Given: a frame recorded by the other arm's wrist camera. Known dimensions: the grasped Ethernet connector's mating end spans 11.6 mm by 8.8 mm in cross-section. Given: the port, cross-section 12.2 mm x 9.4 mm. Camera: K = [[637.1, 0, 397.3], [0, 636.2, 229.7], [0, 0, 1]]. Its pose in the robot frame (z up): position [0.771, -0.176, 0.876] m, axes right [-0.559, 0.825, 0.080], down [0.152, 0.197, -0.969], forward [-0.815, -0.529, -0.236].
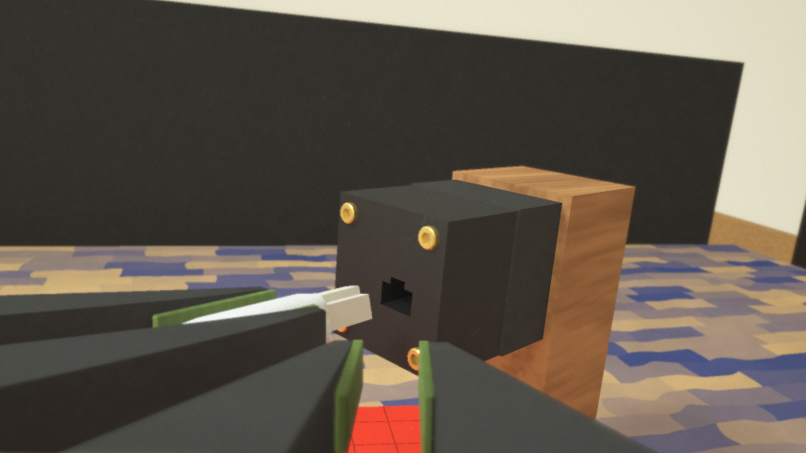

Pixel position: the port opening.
[396, 298]
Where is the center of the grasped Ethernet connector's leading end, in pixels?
[356, 306]
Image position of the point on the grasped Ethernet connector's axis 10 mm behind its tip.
[327, 314]
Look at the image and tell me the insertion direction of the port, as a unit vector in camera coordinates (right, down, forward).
[0.70, -0.11, 0.70]
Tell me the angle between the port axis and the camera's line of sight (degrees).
46.9°
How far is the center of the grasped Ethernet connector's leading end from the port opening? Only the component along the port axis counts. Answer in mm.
16 mm
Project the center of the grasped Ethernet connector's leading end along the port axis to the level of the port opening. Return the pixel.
[399, 294]
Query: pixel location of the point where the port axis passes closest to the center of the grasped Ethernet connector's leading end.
[353, 309]
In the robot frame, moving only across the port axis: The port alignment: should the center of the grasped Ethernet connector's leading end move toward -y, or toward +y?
-y
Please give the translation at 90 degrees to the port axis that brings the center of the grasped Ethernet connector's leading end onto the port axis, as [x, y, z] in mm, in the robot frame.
[-0.2, -1.0, -1.4]
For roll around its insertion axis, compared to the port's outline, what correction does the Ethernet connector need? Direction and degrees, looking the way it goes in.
Clockwise 17.7°
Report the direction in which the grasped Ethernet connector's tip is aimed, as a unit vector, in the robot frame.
[-0.99, 0.17, 0.01]
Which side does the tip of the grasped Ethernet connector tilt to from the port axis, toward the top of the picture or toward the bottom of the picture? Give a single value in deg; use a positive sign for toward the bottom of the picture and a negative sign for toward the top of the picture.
-0.8
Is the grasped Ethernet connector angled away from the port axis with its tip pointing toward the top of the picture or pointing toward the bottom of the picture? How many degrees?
Up, 0.8°
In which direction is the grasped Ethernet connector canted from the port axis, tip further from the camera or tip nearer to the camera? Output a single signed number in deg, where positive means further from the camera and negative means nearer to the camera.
0.8
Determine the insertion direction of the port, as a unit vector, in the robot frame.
[-0.98, 0.19, 0.00]
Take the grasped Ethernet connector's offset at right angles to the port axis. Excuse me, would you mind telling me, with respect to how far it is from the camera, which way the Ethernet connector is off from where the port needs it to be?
Too near the camera
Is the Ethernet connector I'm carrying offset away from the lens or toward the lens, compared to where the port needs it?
It's offset toward the lens.
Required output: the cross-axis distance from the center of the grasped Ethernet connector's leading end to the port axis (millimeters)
2 mm
